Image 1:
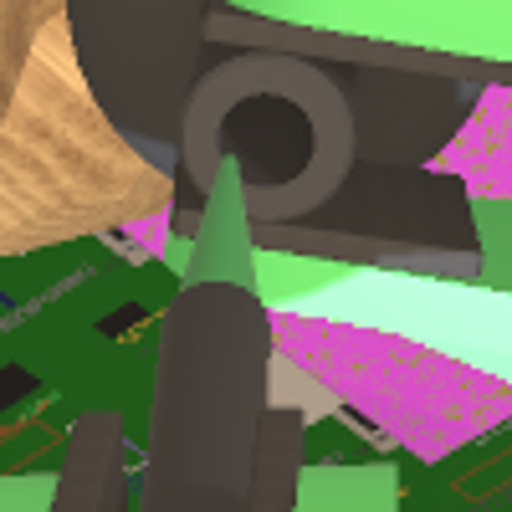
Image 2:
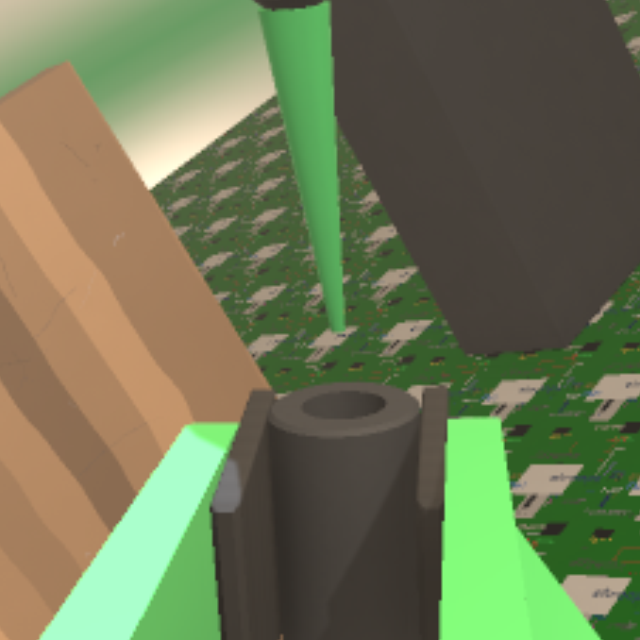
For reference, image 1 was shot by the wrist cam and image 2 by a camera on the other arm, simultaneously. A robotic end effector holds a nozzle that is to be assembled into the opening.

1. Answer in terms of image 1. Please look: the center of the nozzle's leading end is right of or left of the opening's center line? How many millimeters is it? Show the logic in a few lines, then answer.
Tip at (228, 162), opening at (266, 140)
Gap along the axis ≈ 5.4 mm
Pushed straight in, it lands at (233, 140)
Its miss has a component of 32.5 px left
Scale that way ≈ 14.78 px/mm
Offset = 32.5 / 14.78 = 2.2 mm
Answer: Left, 2.2 mm

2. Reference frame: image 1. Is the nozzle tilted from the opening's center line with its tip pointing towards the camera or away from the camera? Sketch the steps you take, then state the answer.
If it were straight, the nozzle would be seen about 17° from end-on
It's seen about 21° from end-on
Its tail end leans 21 - 17 = 4° away from the camera, so its tip points towards the camera
Answer: Towards

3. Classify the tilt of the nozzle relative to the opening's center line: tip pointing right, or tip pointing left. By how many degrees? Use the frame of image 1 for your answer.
Left, 2°

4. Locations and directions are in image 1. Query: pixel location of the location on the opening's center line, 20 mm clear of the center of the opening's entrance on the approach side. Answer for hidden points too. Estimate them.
(252, 230)

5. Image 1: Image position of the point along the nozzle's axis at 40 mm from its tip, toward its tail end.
(208, 439)

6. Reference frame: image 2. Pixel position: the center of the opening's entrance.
(343, 404)

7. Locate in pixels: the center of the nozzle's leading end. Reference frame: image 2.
(338, 331)

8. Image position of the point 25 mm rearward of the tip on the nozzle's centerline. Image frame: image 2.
(294, 11)

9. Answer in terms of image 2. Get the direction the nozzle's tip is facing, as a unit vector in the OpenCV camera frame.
[0.09, 0.94, 0.32]

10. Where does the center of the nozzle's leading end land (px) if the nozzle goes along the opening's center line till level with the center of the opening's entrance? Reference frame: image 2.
(341, 395)
